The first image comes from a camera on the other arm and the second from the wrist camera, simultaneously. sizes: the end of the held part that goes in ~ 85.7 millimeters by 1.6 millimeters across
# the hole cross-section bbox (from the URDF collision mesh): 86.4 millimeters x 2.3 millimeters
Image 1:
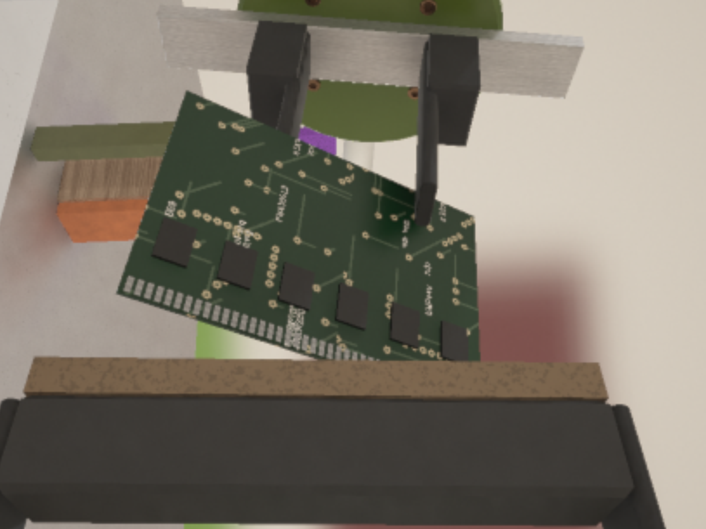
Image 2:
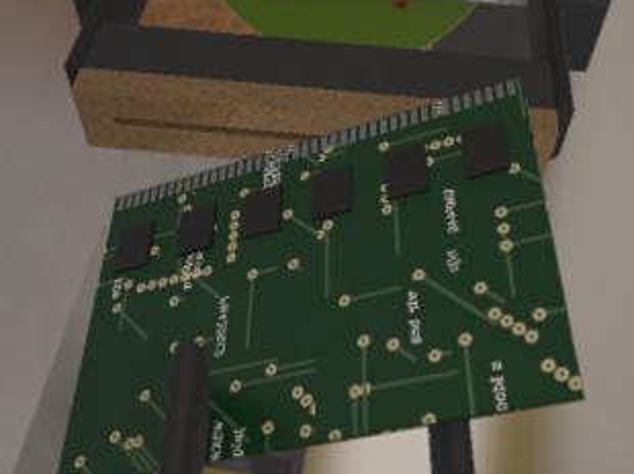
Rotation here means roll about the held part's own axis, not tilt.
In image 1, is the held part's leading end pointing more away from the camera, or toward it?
toward

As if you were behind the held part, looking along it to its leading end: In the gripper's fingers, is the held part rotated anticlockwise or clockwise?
anticlockwise
